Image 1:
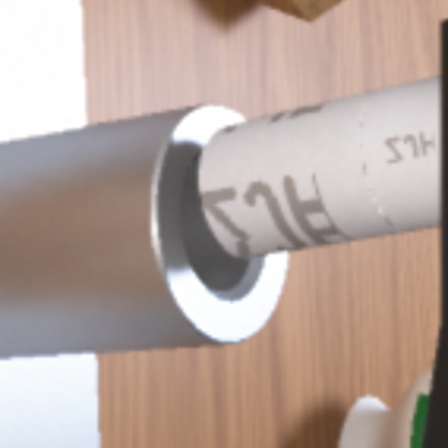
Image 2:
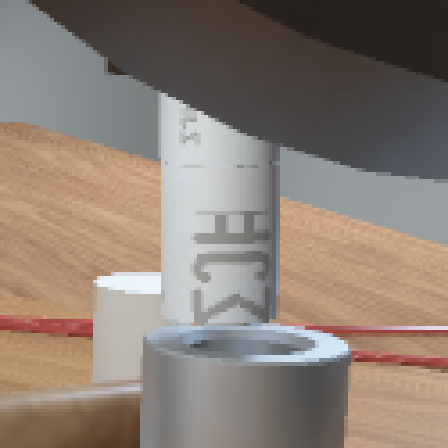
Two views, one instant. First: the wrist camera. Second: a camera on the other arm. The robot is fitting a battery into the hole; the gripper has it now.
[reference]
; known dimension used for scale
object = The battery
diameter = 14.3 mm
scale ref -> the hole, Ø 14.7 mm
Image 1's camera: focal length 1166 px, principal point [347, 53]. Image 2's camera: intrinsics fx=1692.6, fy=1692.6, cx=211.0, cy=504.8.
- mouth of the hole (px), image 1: [227, 221]
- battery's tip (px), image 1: [236, 191]
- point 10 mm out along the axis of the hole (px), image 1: [308, 211]
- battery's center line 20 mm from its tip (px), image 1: [406, 157]
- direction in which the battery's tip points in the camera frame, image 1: [-0.87, 0.22, 0.44]
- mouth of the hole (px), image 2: [247, 340]
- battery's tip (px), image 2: [220, 318]
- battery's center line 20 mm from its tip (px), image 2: [220, 152]
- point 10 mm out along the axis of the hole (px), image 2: [252, 260]
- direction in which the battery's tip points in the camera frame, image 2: [0.00, 0.96, 0.27]
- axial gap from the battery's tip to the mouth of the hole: 2.7 mm
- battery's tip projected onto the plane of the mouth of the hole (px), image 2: [219, 339]
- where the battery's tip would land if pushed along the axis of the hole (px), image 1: [214, 194]

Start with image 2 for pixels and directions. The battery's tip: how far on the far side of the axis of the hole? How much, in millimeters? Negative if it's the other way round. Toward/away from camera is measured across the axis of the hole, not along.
-0.4

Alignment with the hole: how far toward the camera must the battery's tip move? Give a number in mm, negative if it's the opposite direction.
-0.4

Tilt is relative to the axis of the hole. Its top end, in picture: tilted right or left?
left

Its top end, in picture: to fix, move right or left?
right

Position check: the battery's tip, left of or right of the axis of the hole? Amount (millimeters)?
left, 3.5 mm

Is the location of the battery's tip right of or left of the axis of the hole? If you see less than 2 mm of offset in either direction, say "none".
left

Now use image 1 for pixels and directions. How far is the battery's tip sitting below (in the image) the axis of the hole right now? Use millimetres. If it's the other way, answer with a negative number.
-3.0
